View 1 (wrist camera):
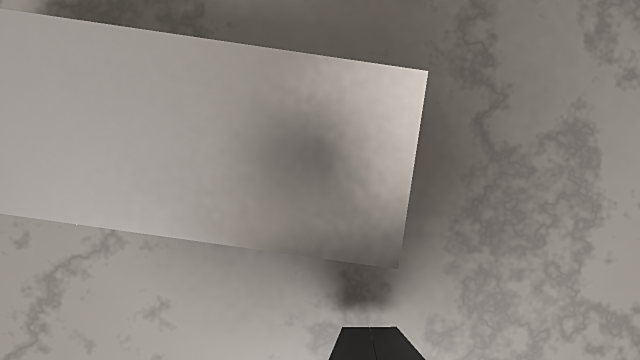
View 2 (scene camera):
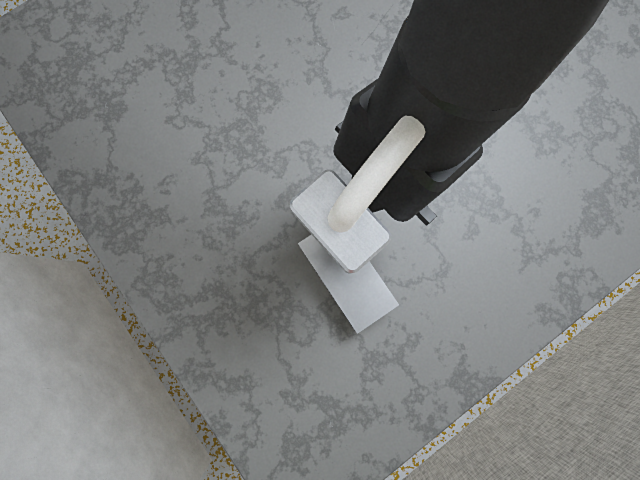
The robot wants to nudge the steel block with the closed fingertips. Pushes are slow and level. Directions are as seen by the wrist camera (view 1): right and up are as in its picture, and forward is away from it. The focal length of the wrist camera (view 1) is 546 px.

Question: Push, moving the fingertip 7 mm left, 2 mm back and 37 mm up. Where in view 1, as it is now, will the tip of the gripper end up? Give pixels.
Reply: (340, 194)

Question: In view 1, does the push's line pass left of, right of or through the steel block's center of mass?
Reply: Right of it

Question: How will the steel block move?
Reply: It slides, and turns counterclockwise by about 15° (seen from above).
